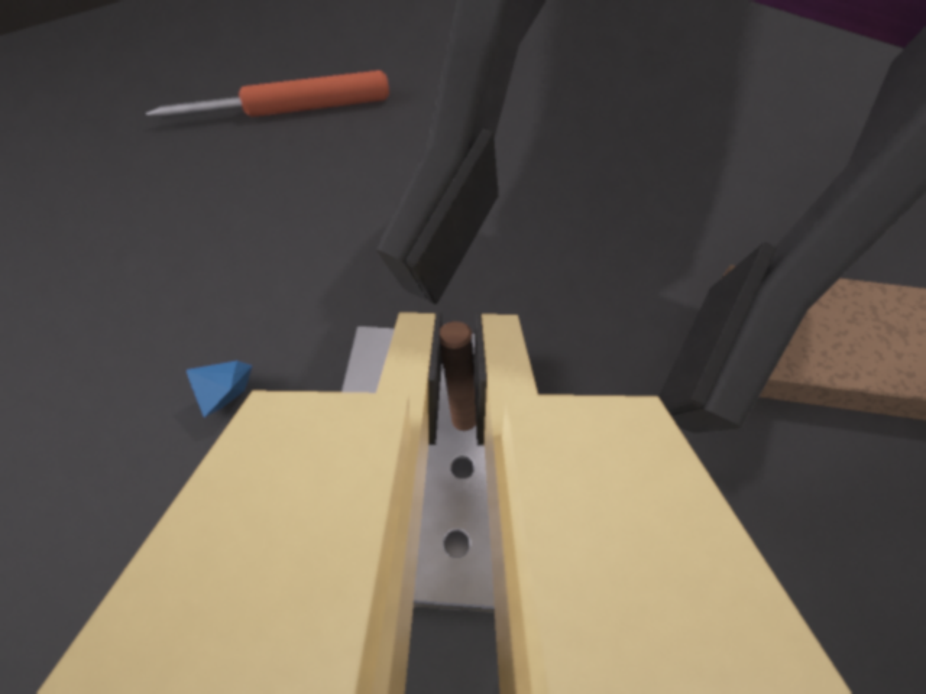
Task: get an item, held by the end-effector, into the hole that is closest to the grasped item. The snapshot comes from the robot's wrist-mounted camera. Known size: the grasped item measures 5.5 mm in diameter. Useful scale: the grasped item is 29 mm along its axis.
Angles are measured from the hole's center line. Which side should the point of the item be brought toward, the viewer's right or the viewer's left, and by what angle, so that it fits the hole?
The viewer's left, 4°
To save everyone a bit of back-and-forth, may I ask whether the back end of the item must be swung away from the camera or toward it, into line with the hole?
Toward
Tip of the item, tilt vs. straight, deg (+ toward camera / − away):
4°
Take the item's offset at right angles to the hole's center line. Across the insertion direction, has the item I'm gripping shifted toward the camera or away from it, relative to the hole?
It has shifted away from the camera.
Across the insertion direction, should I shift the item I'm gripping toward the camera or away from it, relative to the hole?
I should shift it toward the camera.
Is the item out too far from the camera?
Yes
